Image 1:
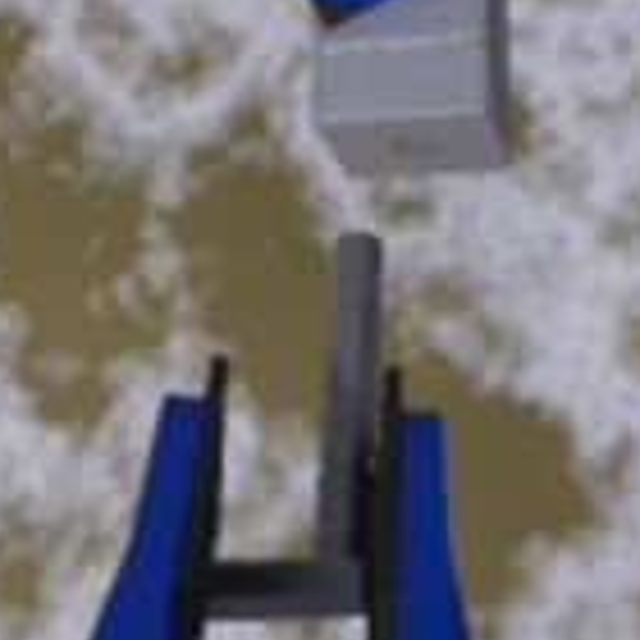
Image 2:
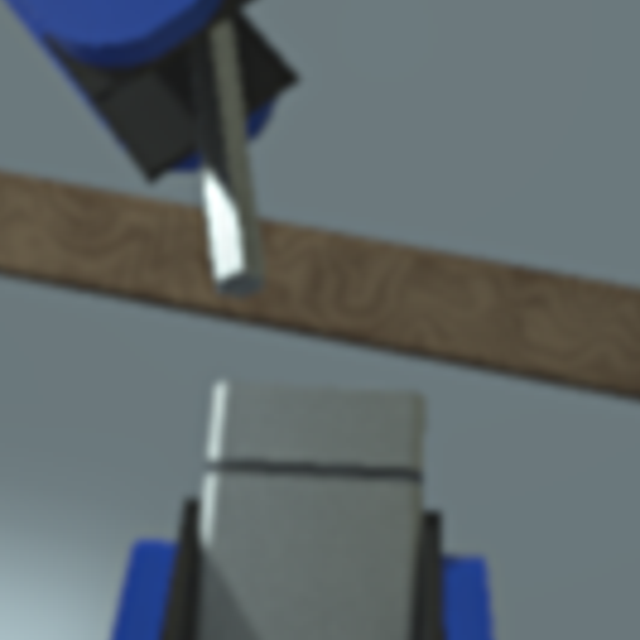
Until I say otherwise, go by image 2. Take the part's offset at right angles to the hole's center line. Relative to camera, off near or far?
Near

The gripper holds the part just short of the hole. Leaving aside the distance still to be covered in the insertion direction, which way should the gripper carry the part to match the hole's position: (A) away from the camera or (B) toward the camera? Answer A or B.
A

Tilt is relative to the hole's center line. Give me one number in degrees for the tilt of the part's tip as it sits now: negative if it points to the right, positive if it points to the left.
-11°

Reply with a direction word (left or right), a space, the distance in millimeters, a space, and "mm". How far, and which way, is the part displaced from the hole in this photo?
left 8 mm
